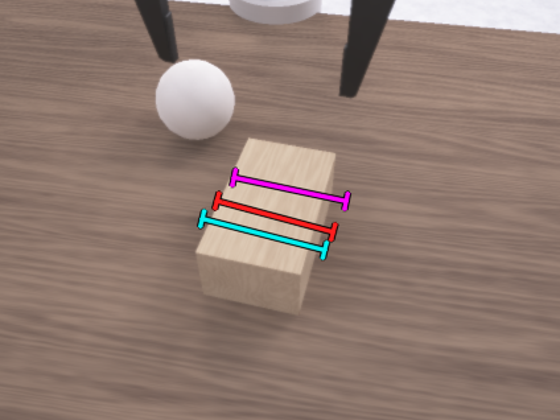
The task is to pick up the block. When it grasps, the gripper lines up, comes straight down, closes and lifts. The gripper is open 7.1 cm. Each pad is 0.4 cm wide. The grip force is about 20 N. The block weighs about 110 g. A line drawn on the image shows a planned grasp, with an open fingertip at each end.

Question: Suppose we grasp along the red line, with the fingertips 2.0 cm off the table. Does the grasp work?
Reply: Yes.
